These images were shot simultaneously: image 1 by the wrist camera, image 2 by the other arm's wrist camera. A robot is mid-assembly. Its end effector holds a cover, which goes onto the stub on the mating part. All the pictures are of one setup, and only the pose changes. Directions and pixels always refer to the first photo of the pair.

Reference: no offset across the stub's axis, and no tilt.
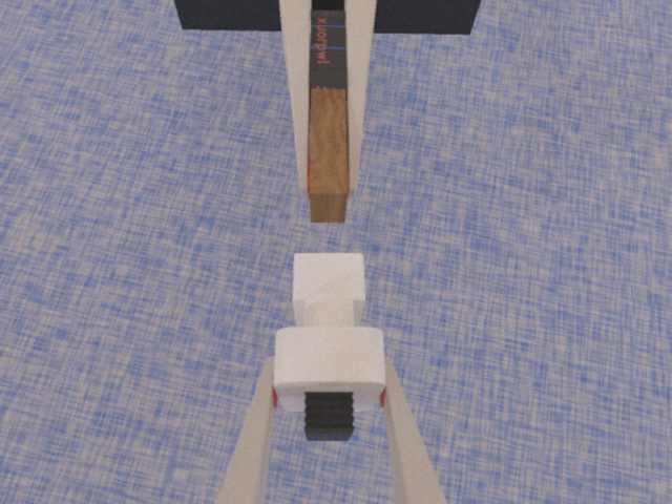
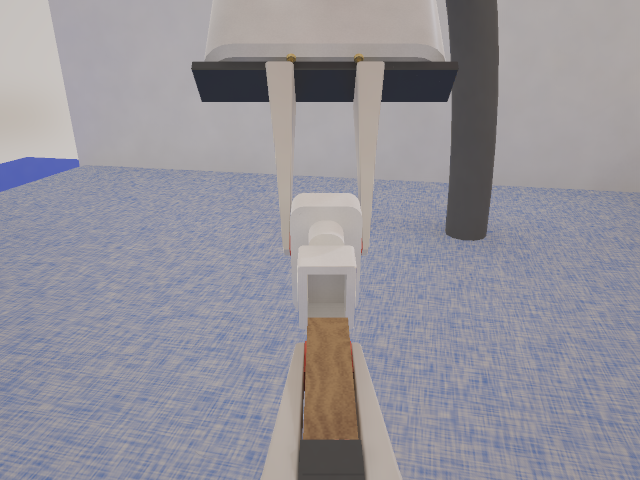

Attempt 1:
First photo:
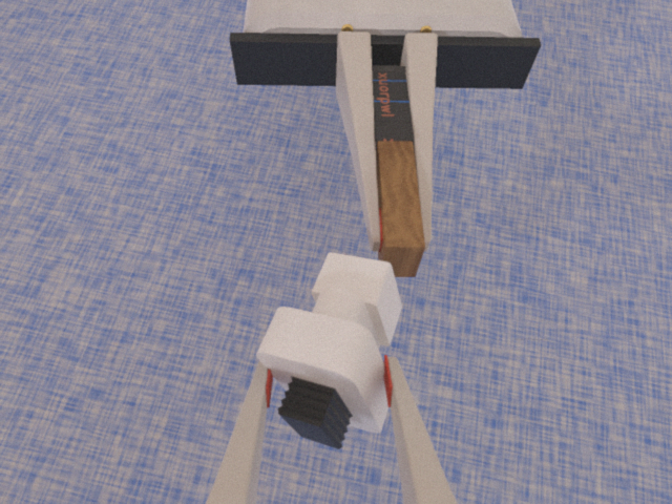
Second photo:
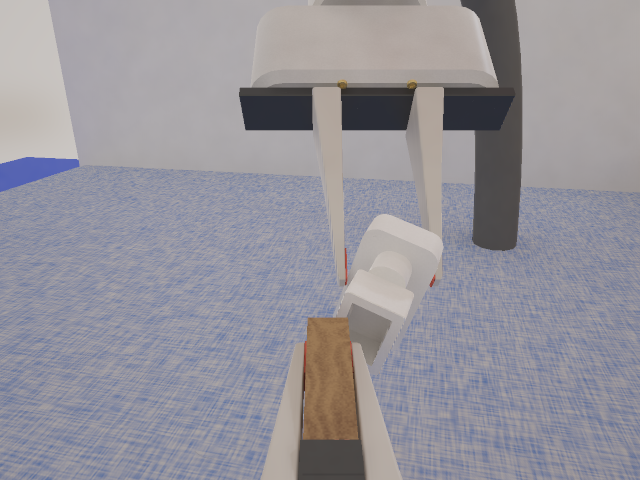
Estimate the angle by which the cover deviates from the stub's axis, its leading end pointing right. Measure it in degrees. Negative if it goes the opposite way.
20.4
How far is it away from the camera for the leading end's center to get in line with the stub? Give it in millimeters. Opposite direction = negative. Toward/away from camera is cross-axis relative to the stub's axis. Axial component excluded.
0
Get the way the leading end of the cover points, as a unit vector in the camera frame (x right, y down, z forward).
[0.34, -0.80, 0.49]

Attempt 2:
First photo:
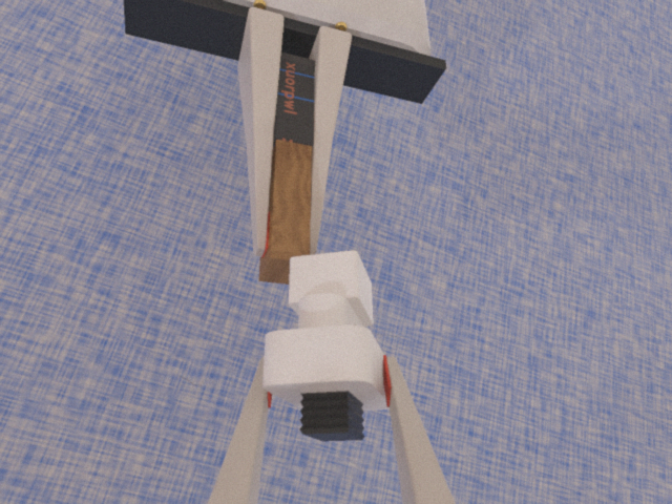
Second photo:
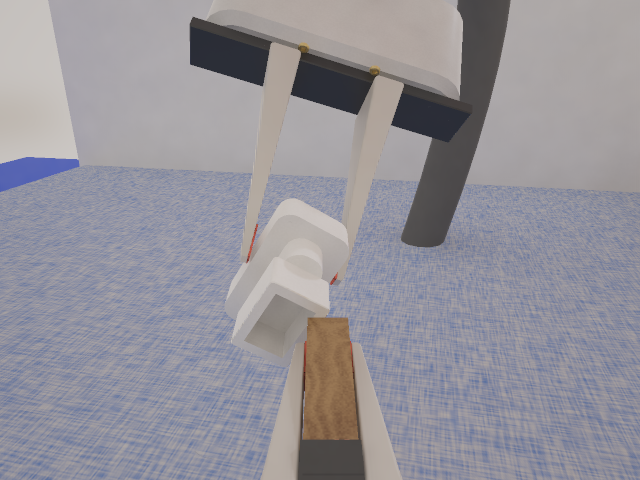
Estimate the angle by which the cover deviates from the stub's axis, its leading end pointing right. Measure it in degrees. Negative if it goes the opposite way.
0.0
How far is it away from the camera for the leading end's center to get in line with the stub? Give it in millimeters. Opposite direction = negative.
2
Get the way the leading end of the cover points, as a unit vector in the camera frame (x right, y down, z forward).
[-0.01, -0.90, 0.43]

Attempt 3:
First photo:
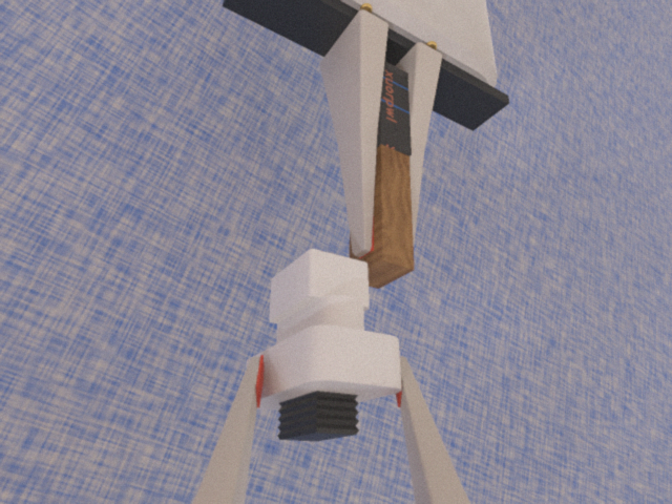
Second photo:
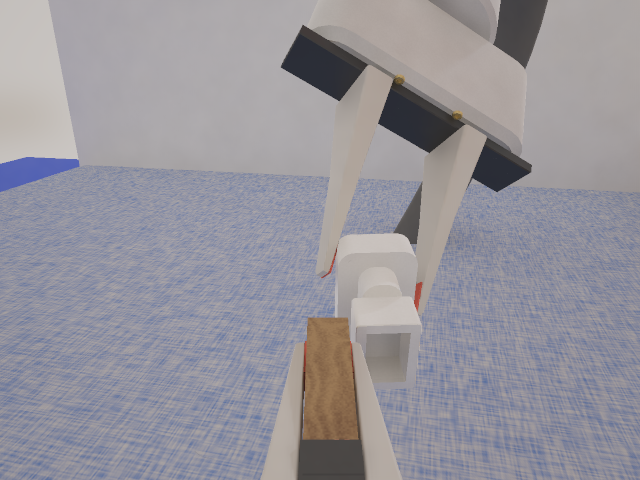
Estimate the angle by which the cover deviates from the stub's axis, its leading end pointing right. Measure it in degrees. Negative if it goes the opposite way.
-2.1
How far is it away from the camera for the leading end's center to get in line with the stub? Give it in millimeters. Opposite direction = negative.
4
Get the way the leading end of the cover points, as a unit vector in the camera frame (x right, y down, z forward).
[-0.01, -0.90, 0.43]

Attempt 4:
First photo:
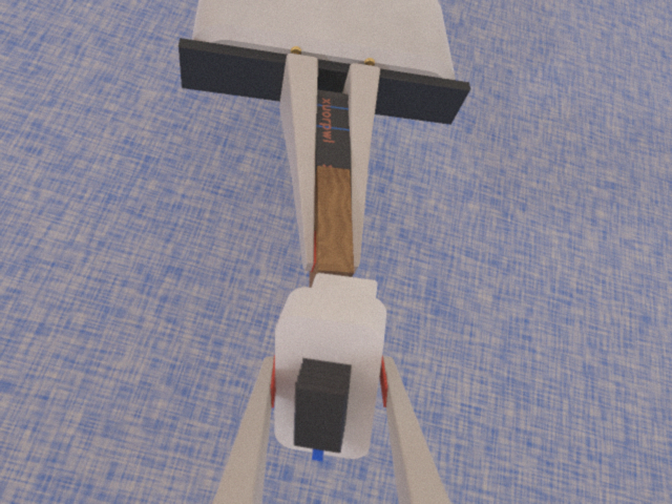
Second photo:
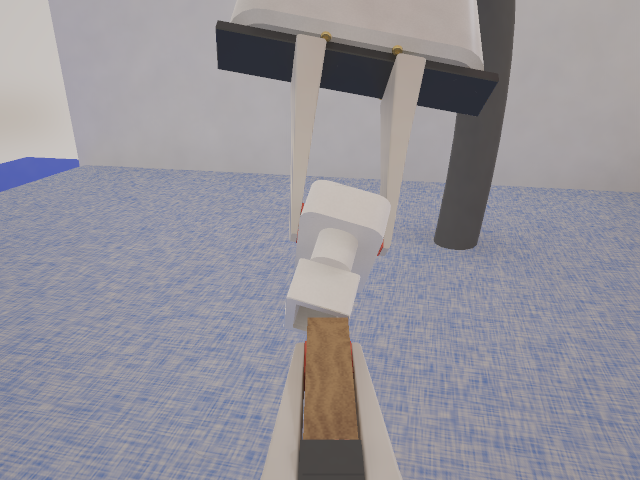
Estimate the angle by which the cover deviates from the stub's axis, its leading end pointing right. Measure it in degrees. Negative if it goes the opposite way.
9.0
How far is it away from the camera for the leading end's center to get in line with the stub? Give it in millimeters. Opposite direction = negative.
-1
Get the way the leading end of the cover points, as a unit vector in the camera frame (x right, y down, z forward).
[0.14, -0.47, 0.87]
